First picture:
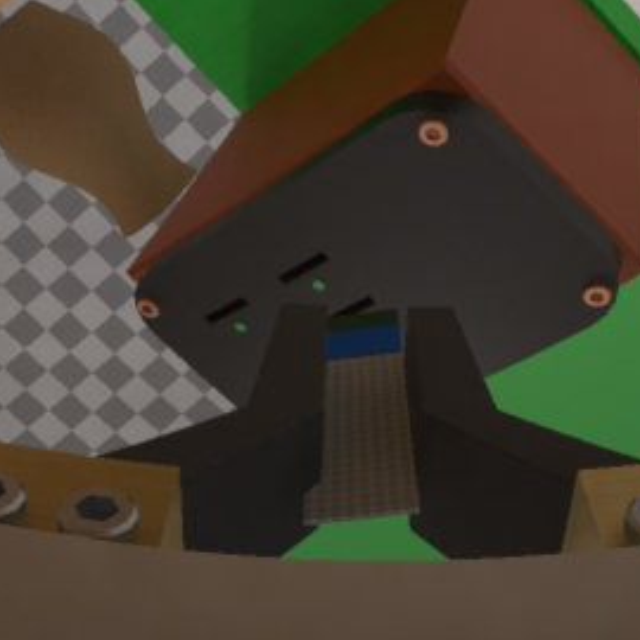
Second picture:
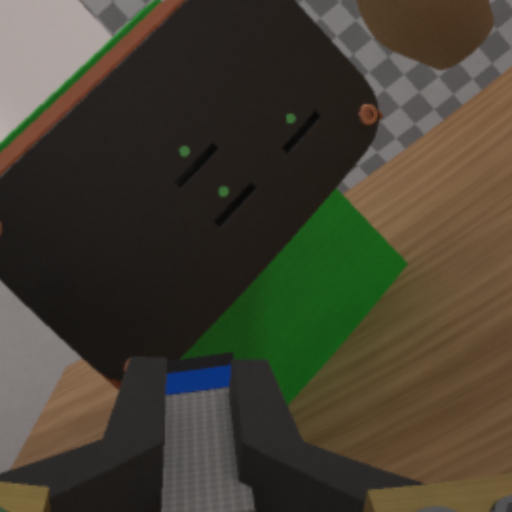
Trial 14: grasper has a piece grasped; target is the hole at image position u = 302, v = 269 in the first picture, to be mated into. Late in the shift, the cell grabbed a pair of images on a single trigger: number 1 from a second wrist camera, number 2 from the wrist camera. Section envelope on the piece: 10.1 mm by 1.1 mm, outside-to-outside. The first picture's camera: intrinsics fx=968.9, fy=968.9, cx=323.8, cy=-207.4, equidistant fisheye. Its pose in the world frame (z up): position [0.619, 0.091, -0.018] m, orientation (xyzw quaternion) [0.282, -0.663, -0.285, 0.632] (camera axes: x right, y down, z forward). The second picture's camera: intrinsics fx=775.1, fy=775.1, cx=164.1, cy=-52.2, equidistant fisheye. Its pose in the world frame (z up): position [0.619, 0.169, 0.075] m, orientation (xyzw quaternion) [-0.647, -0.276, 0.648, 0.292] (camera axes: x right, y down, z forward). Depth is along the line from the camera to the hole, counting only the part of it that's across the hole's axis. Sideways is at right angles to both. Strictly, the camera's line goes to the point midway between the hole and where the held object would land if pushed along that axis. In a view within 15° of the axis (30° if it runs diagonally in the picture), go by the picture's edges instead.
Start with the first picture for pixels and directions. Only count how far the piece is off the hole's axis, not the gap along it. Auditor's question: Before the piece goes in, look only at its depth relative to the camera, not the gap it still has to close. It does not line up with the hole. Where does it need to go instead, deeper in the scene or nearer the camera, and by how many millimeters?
Deeper in the scene, 26.0 mm
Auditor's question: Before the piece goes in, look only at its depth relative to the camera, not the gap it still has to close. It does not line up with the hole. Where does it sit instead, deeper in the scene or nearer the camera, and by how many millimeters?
Nearer the camera, 26.0 mm
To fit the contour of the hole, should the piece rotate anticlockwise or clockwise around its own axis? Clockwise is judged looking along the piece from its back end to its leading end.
anticlockwise
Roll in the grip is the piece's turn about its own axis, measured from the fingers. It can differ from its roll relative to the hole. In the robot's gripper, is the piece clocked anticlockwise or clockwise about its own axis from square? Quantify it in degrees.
anticlockwise, 11°
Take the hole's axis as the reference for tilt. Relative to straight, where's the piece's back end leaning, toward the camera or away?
It's leaning toward the camera.
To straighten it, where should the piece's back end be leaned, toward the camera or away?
It should be leaned away from the camera.
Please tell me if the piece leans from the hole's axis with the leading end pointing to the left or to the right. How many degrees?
left, 10°
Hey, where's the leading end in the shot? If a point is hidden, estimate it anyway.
(355, 317)
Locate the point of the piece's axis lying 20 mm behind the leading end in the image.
(358, 408)
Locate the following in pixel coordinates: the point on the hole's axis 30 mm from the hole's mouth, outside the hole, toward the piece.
(236, 396)
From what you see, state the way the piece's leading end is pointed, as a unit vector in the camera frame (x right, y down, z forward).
[0.02, 0.02, 1.00]
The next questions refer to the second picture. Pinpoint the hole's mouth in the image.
(236, 204)
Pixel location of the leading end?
(199, 359)
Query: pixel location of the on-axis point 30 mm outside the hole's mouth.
(301, 215)
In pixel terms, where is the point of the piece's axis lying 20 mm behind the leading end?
(203, 431)
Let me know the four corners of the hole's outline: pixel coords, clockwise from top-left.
(251, 182), (256, 188), (220, 227), (215, 221)
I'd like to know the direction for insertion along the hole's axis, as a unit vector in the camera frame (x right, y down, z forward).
[-0.26, 0.25, 0.93]
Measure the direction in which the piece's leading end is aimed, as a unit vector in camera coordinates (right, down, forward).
[0.02, 0.02, 1.00]
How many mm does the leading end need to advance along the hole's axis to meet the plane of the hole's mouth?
30.8 mm
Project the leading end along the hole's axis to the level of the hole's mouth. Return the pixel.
(150, 319)
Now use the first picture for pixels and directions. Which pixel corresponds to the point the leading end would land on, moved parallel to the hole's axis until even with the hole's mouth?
(411, 179)
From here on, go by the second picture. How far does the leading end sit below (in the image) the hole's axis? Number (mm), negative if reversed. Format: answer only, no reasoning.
27.1
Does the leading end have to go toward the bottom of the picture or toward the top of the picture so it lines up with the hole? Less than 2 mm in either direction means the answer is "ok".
up
